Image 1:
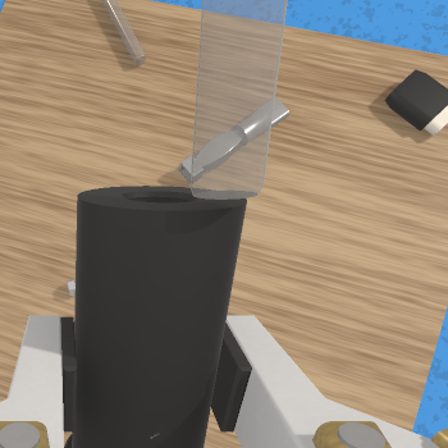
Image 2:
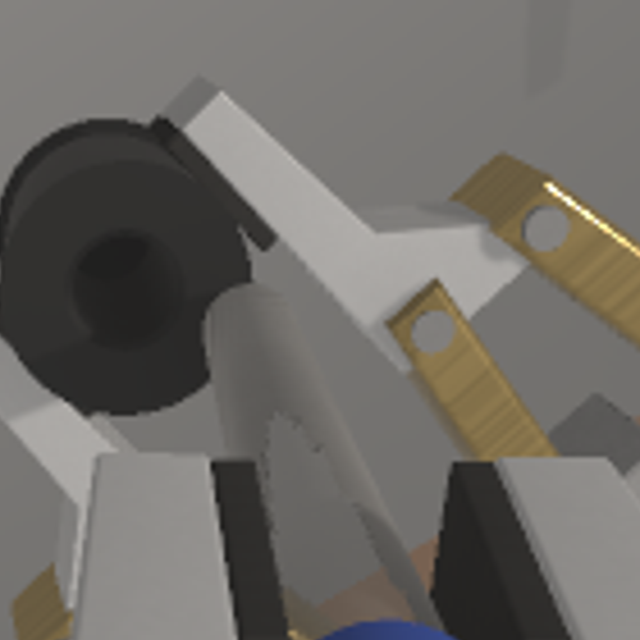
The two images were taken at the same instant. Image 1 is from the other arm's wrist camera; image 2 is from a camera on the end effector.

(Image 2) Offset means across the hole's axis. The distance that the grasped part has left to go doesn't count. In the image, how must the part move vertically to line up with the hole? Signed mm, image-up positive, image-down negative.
+3.1 mm
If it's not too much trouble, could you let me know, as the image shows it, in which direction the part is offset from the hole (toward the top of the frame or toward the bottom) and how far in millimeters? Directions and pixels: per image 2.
Toward the bottom of the frame, 3.1 mm
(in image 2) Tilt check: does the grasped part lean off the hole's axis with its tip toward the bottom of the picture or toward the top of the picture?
Up
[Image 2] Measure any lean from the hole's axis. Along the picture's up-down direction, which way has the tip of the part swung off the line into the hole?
Upward
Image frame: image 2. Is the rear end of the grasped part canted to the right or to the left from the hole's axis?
Left
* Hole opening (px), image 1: (159, 196)
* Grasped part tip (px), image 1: (225, 194)
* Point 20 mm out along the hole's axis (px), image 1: (176, 23)
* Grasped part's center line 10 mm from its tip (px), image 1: (234, 99)
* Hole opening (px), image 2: (125, 290)
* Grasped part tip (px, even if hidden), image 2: (248, 328)
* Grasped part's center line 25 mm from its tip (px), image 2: (269, 390)
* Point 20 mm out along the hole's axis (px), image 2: (136, 325)
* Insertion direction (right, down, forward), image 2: [0.02, -0.30, 0.95]
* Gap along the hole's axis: 1.6 mm
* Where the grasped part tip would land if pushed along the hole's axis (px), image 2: (246, 325)
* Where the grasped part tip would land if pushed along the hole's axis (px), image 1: (223, 208)
